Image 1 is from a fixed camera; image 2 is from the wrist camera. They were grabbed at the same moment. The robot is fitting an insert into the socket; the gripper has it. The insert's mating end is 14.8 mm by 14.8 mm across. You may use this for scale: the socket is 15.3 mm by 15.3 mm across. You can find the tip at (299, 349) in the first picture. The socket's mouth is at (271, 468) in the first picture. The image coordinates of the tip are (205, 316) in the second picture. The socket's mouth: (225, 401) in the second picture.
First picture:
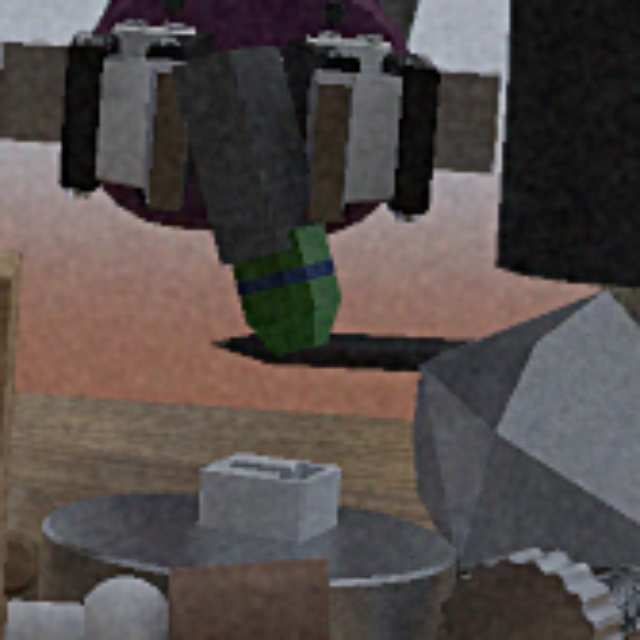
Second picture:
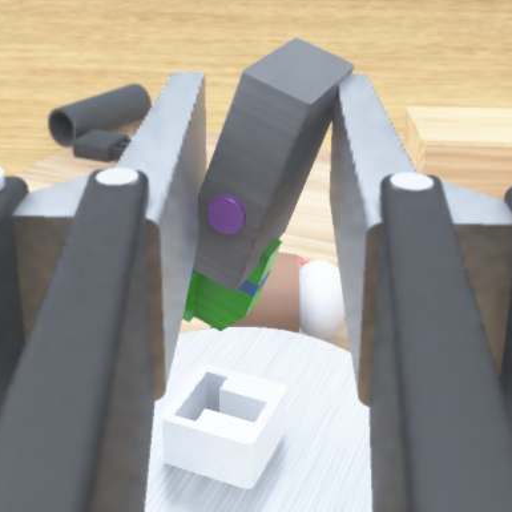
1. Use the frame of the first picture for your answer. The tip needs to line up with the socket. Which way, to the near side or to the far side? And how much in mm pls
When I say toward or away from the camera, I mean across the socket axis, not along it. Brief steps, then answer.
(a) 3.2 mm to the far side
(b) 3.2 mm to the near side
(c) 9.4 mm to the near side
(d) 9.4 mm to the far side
The first picture: tip at (299, 349), socket at (271, 468)
The second picture: tip at (205, 316), socket at (225, 401)
Let g be the gap along the axis, d the offset away from the first picture's camera, and s the offset to the right in the first picture
s ≈ 3.5 mm
In the first picture it looks 21.2 mm out along the axis: 0.98 g + 0.19 d = 21.2
In the second picture it looks 15.1 mm out along the axis: 0.8 g - 0.6 d + 0.05 s = 15.1
Solving: g = 21.0 mm, d = 3.2 mm
Answer: b
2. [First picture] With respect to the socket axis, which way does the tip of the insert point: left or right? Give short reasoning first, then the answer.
Tip at (299, 349)
50 mm back along its center line: (229, 74)
If it were straight, that would be at (318, 65)
The difference has a component of 89.4 px left
At about 5.74 px/mm, that's 89.4 / 5.74 = 15.6 mm
Its tail end leans asin(15.6 / 50) = 18° that way, so its tip points right
Answer: right
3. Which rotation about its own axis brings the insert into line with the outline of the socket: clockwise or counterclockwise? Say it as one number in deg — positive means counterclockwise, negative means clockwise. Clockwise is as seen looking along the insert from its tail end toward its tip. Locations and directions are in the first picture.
-1
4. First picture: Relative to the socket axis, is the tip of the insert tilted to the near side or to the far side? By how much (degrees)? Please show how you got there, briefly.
If it were straight, the insert would be seen about 81° from end-on
It's seen about 88° from end-on
Its tail end leans 88 - 81 = 7° to the far side, so its tip points to the near side
Answer: near side, 7°
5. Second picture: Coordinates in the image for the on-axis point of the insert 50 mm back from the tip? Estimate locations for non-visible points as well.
(295, 85)
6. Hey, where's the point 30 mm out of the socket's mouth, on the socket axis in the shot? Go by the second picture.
(226, 266)
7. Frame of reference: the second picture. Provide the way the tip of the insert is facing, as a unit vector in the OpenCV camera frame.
[-0.31, 0.86, 0.41]
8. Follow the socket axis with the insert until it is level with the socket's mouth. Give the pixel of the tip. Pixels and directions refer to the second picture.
(206, 410)
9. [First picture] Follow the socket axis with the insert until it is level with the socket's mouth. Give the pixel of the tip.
(292, 466)
